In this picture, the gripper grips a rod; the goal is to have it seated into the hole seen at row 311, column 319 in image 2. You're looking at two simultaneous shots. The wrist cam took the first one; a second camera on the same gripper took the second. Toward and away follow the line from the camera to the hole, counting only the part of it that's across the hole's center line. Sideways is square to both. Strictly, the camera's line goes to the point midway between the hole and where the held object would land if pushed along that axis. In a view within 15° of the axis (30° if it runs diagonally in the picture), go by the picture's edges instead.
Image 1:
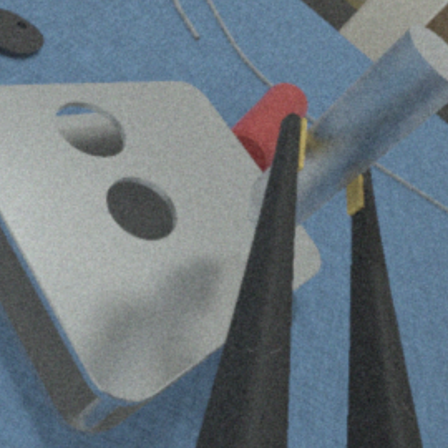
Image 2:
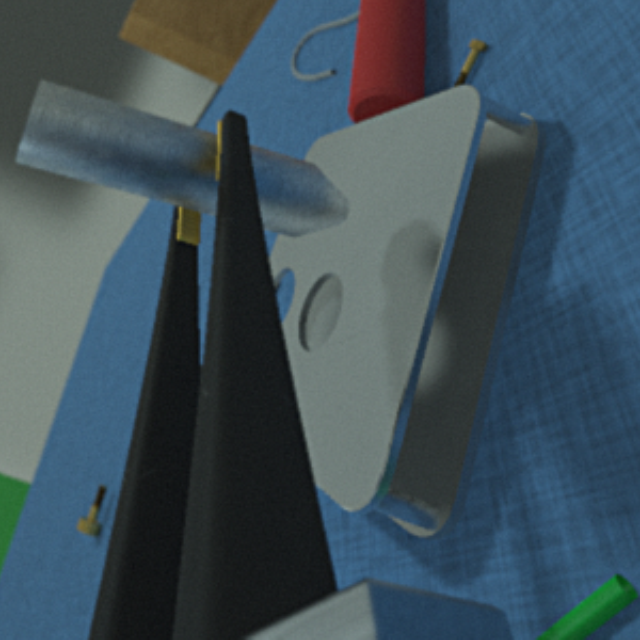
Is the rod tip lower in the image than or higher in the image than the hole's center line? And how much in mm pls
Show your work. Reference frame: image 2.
Tip at (341, 211), hole at (319, 311)
Gap along the axis ≈ 14.5 mm
Pushed straight in, it lands at (386, 231)
Its miss has a component of 99.2 px up in the image
Scale that way ≈ 3.49 px/mm
Offset = 99.2 / 3.49 = 28.4 mm
Answer: 28.4 mm higher
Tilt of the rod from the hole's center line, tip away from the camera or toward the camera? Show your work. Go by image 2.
If it were straight, the rod would be seen about 65° from end-on
It's seen about 60° from end-on
Its back end leans 65 - 60 = 5° toward the camera, so its tip points away from the camera
Answer: Away
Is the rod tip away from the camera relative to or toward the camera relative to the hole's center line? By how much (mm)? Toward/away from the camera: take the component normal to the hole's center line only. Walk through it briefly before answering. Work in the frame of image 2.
Image 2: tip at (341, 211), hole at (319, 311)
Image 1: tip at (257, 221), hole at (143, 207)
Let g be the gap along the axis, d the offset away from image 2's camera, and s the offset downward in image 2
s ≈ -28.4 mm
In image 2 it looks 3.2 mm out along the axis: 0.9 g + 0.44 d + 0.04 s = 3.2
In image 1 it looks 32.1 mm across the axis (right is positive): -0.83 d - 0.56 s = 32.1
Solving: g = 14.4 mm, d = -19.5 mm
Answer: 19.5 mm toward
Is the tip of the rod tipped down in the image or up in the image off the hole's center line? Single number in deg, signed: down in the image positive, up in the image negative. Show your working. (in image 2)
Tip at (341, 211)
50 mm back along its center line: (168, 161)
If it were straight, that would be at (175, 135)
The difference has a component of 26.9 px down in the image
At about 3.92 px/mm, that's 26.9 / 3.92 = 6.9 mm
Its back end leans asin(6.9 / 50) = 8° that way, so its tip points up in the image
Answer: -8
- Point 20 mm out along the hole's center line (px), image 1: (176, 169)
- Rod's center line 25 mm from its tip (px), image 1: (299, 182)
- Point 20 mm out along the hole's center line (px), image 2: (261, 286)
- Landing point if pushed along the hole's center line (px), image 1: (232, 244)
